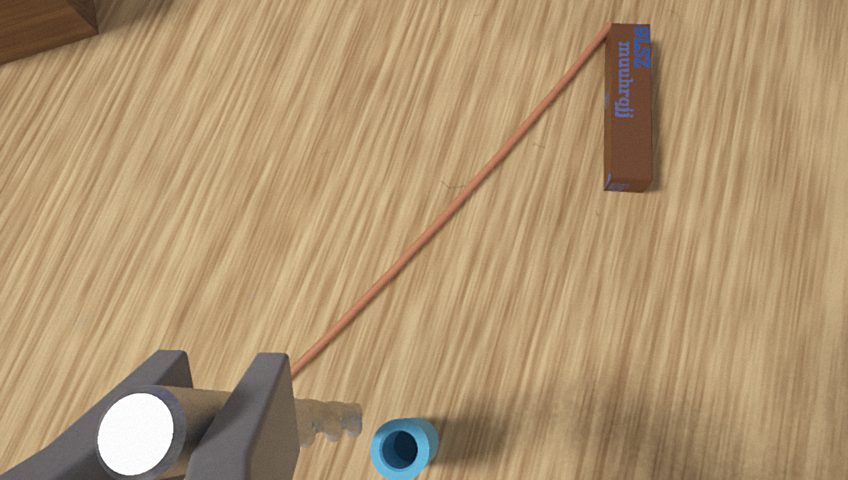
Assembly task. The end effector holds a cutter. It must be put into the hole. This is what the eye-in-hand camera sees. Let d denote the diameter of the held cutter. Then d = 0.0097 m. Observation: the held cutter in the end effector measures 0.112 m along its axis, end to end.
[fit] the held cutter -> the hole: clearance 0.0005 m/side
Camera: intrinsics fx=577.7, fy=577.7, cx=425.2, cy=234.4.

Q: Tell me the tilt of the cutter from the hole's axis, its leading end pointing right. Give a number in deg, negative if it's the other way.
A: 0

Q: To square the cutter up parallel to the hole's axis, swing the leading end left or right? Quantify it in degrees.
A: 0°

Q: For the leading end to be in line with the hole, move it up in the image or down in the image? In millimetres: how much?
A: 8.4 mm down
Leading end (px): (354, 420)
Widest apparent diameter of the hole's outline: 39 px
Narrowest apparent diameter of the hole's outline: 36 px
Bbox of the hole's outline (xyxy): [381, 430, 417, 469]
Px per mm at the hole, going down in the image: 3.6
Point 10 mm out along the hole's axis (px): (395, 451)
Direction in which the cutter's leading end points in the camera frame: [0.08, 0.29, 0.95]
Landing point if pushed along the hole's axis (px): (359, 419)
